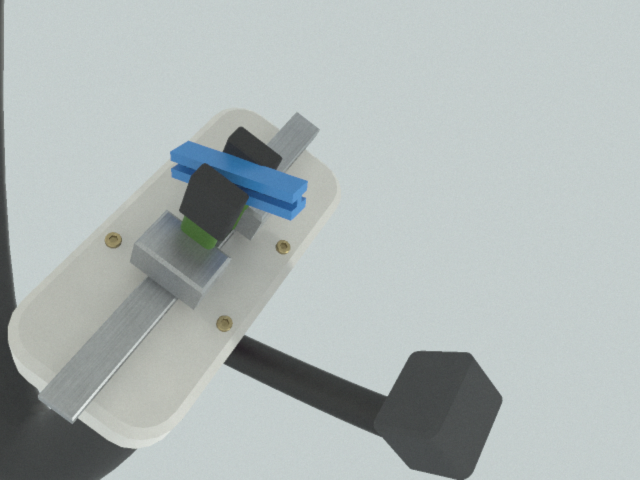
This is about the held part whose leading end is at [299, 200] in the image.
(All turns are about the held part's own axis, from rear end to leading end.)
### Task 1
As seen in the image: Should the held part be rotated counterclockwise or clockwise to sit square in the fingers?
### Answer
Counterclockwise
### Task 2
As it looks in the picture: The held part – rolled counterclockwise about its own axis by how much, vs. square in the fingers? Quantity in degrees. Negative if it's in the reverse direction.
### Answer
-16
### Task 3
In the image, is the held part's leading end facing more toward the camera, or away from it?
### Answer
Toward
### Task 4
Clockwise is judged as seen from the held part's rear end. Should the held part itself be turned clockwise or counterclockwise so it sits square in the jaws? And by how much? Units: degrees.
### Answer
16° clockwise
